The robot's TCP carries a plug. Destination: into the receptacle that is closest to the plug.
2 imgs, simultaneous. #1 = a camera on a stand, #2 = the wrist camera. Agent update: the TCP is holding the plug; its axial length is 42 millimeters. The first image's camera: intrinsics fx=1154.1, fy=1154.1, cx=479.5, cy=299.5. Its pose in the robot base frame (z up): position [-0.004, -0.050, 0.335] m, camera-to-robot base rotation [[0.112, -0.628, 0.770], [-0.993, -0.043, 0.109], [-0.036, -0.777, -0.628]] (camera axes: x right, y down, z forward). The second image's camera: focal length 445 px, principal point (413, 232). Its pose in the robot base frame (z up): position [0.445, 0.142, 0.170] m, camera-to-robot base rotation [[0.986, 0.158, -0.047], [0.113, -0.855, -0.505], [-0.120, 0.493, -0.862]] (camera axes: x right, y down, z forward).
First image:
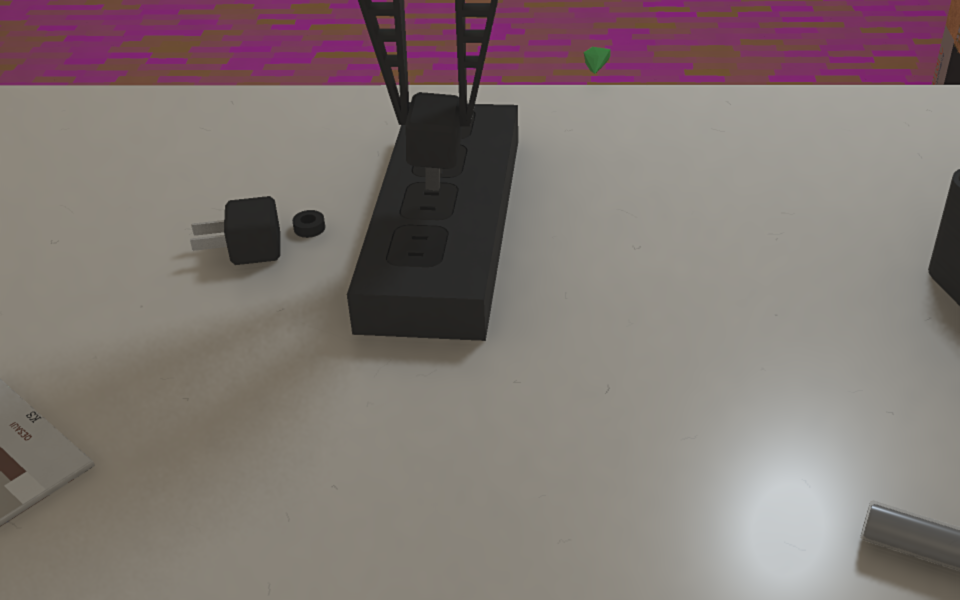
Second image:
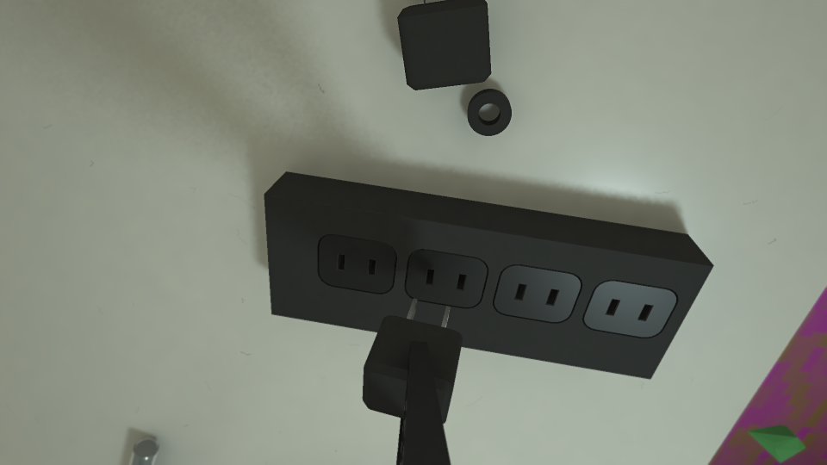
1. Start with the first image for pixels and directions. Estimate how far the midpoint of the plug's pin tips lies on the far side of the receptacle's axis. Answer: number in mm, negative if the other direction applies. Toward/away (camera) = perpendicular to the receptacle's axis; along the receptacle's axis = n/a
-5

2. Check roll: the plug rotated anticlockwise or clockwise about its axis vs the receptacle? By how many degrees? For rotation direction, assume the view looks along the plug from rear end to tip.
1° anticlockwise

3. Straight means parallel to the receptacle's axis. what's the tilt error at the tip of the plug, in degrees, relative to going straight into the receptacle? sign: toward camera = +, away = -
-7°

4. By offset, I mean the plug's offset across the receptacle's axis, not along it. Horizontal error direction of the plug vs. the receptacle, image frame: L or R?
R

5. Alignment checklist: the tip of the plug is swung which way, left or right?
left

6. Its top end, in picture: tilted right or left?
right
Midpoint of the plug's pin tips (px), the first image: (434, 181)
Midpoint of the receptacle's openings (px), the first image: (429, 200)
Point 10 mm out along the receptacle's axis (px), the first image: (427, 183)
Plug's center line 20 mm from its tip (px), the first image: (434, 147)
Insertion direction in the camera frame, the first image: [0.04, 0.78, 0.63]
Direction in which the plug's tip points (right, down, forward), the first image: [-0.03, 0.70, 0.71]
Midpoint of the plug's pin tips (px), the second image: (431, 307)
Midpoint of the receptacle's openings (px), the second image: (445, 279)
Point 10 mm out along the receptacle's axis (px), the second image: (444, 295)
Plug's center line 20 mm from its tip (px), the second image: (419, 347)
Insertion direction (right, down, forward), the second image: [0.12, -0.49, 0.86]
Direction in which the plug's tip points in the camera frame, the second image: [0.23, -0.54, 0.81]
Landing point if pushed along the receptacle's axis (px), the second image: (434, 285)
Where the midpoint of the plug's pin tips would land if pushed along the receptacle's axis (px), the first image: (435, 205)
